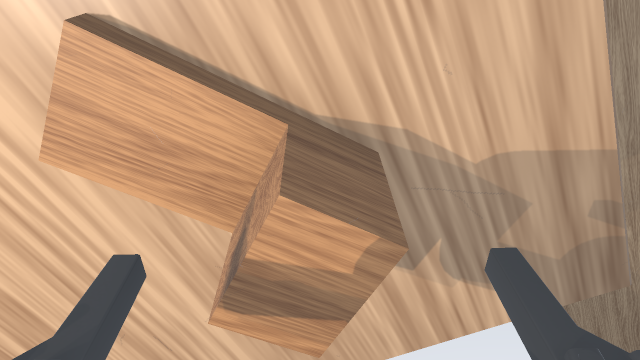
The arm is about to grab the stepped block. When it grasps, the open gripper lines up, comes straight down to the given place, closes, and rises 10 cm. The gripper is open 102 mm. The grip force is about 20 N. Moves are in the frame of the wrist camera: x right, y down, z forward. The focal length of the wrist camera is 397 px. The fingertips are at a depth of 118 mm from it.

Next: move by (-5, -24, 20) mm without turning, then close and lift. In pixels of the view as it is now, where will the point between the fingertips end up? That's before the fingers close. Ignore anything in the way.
(302, 181)

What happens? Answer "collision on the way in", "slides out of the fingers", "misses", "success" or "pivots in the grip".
slides out of the fingers
